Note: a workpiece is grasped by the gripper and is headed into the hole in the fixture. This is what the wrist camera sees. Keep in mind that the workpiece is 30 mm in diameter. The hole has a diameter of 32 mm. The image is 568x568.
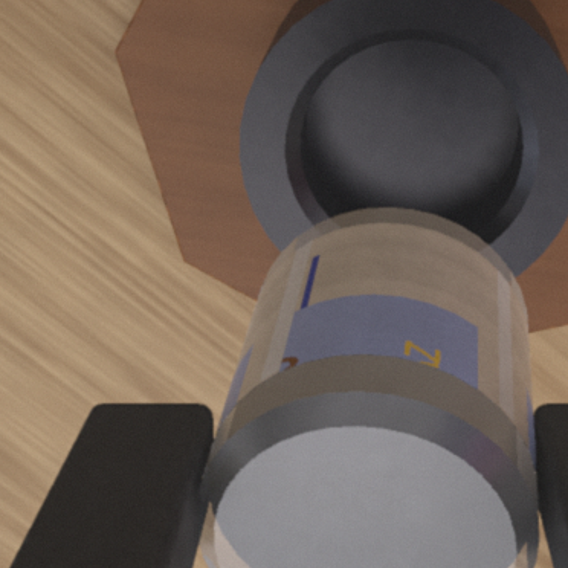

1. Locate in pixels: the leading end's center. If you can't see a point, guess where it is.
[392, 319]
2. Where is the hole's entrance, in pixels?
[411, 153]
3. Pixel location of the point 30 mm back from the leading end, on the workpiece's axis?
[370, 494]
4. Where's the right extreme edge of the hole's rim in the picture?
[523, 158]
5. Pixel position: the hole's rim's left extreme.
[298, 148]
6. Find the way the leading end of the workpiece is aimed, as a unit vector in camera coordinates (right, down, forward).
[0.08, -0.46, 0.89]
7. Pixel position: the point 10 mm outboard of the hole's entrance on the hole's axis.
[410, 177]
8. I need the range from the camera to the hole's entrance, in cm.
18.0 cm
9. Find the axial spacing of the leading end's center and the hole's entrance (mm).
43.2 mm
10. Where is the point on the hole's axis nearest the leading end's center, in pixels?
[407, 277]
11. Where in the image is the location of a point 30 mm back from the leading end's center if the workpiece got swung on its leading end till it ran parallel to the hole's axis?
[384, 465]
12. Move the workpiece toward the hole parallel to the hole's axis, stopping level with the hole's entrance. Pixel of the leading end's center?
[399, 187]
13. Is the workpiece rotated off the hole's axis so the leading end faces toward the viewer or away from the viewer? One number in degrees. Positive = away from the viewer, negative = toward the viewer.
-6
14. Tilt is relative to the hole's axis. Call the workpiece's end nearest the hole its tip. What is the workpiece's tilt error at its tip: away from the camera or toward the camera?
The tip is off by 6° toward the camera.
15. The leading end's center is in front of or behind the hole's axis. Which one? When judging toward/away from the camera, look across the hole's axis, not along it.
Behind
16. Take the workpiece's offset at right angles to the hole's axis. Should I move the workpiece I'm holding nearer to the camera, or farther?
I should move it nearer.
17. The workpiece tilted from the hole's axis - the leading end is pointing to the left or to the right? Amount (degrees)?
Right, 2°
